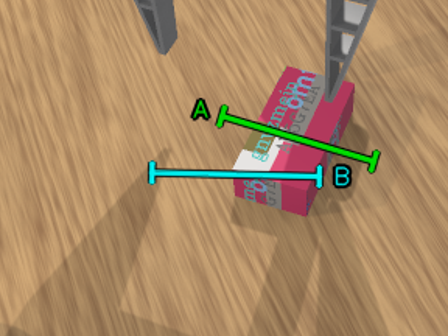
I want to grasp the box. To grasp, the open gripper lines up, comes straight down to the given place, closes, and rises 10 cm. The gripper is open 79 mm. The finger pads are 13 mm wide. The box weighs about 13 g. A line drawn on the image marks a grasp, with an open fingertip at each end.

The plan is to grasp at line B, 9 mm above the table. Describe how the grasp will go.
A finger hits the box on the way in.
